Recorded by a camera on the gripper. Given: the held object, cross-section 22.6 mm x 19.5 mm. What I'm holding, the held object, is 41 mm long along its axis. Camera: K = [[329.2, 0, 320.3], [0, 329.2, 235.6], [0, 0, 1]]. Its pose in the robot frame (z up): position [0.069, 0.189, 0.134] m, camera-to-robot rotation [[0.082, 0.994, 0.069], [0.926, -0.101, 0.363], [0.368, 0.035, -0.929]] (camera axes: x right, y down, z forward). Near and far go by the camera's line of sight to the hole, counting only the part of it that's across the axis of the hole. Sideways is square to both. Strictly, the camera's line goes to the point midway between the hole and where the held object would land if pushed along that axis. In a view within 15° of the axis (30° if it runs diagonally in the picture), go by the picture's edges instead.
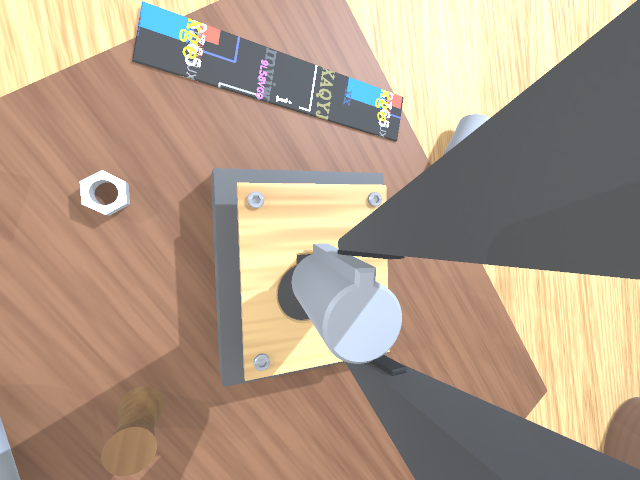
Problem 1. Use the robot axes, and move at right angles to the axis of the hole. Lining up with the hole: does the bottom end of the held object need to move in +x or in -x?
+x
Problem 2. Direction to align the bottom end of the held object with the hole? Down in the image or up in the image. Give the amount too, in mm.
down, 6 mm
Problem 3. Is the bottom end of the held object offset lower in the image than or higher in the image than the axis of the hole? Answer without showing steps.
higher
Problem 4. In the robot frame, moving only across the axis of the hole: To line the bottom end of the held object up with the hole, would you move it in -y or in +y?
-y
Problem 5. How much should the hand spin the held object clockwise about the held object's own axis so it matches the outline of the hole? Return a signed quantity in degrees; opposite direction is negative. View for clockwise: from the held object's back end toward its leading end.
-1.5
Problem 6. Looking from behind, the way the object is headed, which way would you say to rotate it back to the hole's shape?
Counterclockwise.
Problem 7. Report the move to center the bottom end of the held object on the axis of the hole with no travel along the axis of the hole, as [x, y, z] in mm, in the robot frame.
[3.9, -4.4, 0.0]
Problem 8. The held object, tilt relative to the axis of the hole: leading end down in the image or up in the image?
up
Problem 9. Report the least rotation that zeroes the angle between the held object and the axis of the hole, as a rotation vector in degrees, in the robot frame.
[-7, -4, 0]
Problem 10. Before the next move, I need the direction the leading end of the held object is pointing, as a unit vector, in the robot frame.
[-0.07, 0.12, -0.99]
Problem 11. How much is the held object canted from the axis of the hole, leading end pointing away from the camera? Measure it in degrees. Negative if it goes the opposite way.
3.5
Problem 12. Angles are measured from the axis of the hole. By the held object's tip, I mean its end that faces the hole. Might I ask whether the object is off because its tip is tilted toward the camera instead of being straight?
No
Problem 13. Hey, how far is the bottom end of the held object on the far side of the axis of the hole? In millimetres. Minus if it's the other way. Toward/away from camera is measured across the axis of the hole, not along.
1
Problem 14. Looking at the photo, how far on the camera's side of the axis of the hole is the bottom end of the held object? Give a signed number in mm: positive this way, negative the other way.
-1
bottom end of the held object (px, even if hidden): x=319, y=280
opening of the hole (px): x=306, y=292
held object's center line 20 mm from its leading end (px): x=336, y=297
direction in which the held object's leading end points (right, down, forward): [-0.26, -0.12, 0.96]
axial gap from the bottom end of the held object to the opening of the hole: 1 mm
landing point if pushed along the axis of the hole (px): x=317, y=279
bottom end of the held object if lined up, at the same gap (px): x=307, y=293
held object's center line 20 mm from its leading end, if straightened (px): x=344, y=291
